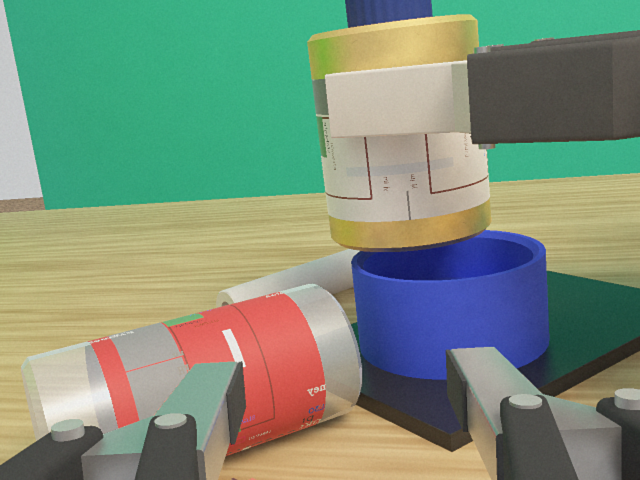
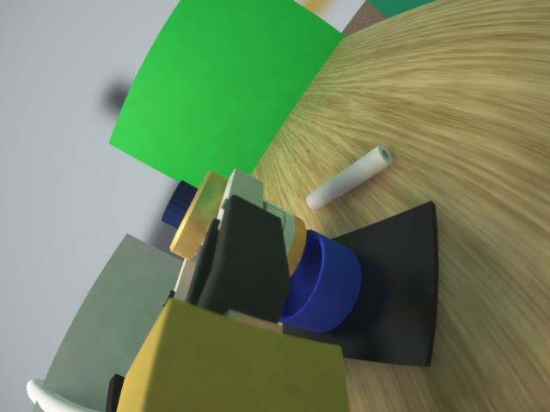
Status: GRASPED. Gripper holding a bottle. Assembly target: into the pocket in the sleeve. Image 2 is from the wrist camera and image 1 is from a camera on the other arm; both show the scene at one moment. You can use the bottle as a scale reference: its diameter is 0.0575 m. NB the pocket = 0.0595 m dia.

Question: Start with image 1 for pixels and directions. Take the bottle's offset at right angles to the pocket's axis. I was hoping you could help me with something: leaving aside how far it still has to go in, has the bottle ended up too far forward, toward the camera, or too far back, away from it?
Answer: back

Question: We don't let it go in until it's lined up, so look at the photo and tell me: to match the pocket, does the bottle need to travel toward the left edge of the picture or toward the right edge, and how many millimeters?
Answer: Toward the right edge, 12.0 mm
